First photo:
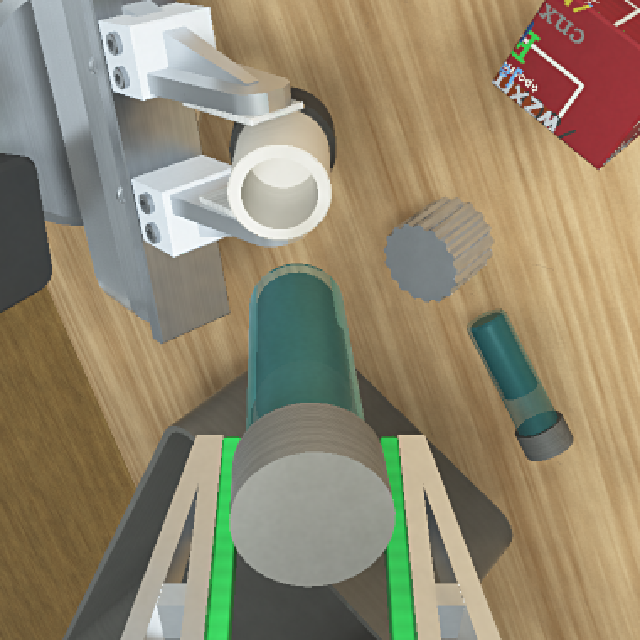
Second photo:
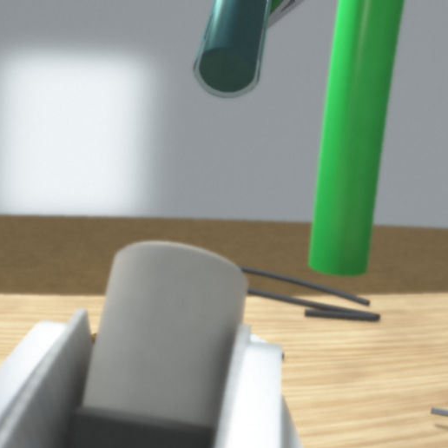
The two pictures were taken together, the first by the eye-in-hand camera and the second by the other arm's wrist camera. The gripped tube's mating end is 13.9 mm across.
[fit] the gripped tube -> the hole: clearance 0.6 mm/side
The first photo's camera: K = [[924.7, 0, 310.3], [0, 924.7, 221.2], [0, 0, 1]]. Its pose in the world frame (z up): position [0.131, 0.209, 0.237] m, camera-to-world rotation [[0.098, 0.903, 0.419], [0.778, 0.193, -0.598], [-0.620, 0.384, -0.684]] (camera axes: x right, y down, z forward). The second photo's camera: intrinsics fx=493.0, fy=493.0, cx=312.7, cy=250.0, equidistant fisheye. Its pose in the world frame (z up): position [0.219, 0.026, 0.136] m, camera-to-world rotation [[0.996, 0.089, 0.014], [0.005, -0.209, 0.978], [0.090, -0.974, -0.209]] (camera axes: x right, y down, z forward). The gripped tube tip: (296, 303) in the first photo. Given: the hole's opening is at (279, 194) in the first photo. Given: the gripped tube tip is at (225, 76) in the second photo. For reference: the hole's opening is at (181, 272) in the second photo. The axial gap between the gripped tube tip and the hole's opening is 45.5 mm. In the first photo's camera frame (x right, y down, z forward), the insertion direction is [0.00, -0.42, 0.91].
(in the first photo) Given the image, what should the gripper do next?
Tilt the gripped tube's tail end 3° left and 3° away from the camera, pivoting on its tip. Shift the gripped tube 3.8 mm left and 2.0 mm away from the camera. Then guide it straight in.
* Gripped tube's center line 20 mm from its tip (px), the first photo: (301, 373)
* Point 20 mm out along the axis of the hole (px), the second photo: (204, 163)
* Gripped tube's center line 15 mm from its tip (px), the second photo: (235, 34)
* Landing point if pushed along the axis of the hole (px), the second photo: (177, 282)
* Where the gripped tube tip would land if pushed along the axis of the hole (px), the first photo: (299, 185)
